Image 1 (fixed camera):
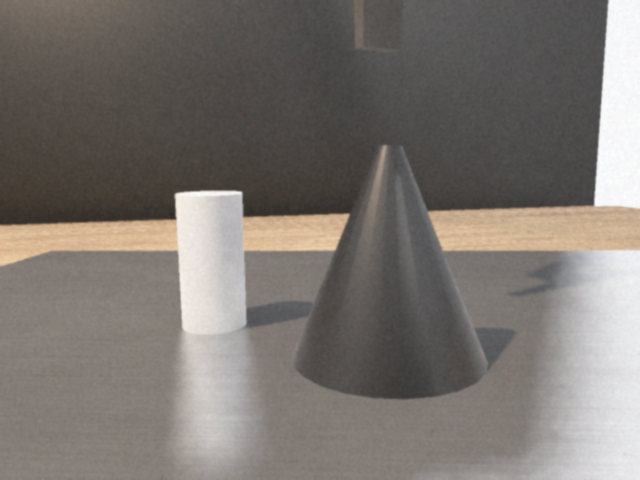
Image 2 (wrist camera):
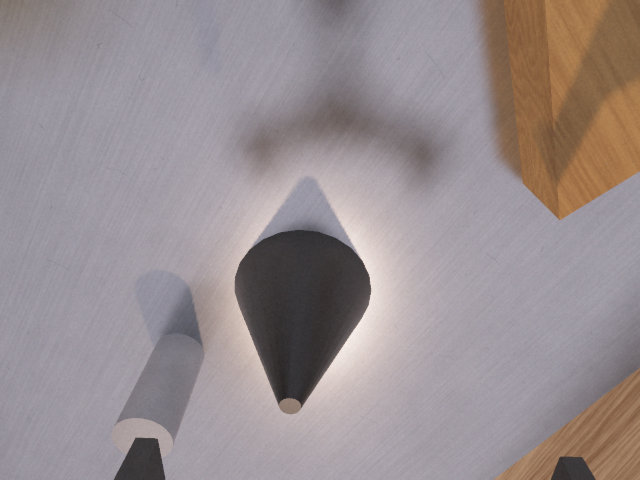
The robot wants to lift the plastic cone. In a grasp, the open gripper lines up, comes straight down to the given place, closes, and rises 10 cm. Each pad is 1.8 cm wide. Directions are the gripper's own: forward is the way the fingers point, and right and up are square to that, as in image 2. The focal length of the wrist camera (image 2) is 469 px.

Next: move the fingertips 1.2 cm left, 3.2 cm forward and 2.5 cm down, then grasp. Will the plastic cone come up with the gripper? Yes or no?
No

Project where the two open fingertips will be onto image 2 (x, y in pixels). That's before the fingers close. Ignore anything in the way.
[166, 427] and [457, 439]

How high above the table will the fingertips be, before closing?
7.5 cm

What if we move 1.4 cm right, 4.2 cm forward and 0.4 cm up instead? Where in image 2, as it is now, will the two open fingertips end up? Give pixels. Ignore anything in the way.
[244, 344] and [543, 357]

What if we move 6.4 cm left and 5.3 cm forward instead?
[32, 323] and [308, 334]

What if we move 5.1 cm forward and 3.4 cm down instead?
[216, 402] and [473, 413]

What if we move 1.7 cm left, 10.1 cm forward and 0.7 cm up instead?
[197, 248] and [422, 257]

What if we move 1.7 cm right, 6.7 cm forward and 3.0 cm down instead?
[264, 368] and [505, 378]
